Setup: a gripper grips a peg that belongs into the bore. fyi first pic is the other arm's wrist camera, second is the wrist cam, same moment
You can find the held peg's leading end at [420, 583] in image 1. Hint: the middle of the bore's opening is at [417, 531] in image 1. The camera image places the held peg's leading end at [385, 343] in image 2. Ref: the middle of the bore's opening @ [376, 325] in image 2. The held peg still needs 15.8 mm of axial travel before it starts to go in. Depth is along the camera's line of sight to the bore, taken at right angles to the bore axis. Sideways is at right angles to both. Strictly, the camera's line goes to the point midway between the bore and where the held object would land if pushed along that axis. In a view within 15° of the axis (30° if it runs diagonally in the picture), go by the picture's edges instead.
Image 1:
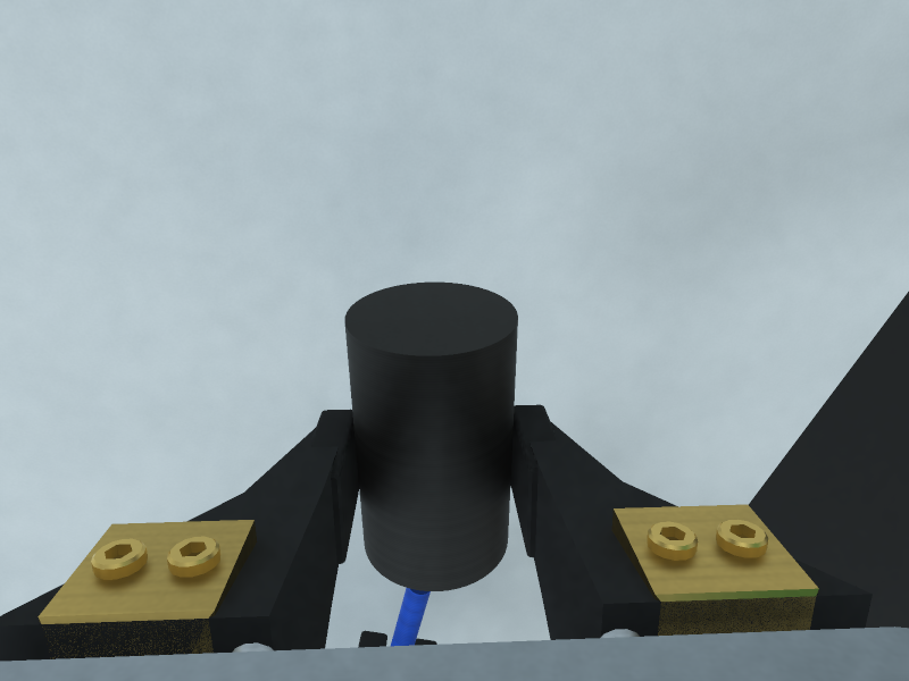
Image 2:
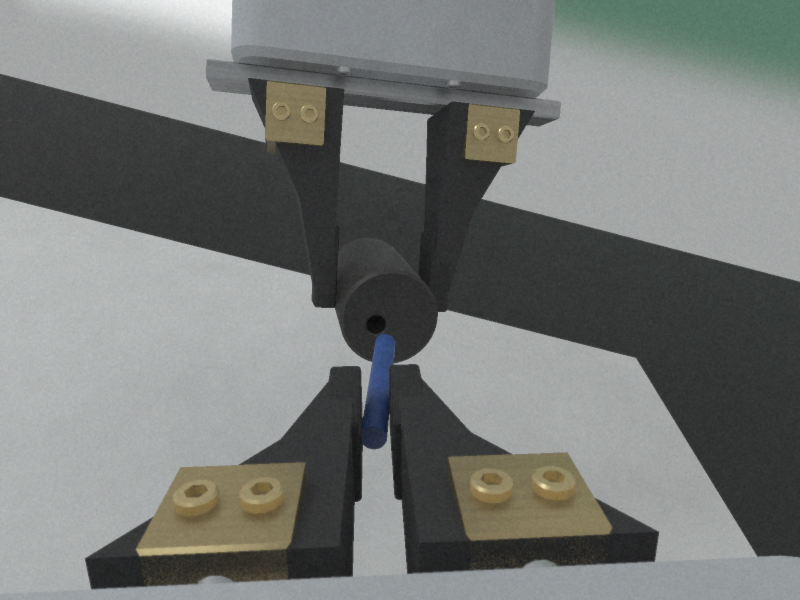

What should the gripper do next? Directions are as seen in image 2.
Swing the peg's rear end 13 degrees right, pivoting on its tip. Then push it straight in.

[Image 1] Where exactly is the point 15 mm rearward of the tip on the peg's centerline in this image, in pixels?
[408, 623]

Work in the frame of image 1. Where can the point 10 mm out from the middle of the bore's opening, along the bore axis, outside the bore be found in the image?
[419, 565]

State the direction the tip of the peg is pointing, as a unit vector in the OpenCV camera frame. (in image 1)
[0.21, -0.82, -0.52]

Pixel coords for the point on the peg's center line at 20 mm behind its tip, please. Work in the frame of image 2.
[381, 378]

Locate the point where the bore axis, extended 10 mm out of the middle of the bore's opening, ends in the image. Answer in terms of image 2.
[381, 336]

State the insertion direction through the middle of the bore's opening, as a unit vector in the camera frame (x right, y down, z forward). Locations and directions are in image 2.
[-0.19, -0.28, 0.94]

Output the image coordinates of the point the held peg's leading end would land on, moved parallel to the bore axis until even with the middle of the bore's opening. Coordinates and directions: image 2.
[376, 325]

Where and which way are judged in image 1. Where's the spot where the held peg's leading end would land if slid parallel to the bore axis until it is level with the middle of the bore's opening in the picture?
[418, 531]

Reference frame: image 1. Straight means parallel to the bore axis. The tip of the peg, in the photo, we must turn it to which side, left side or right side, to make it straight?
left
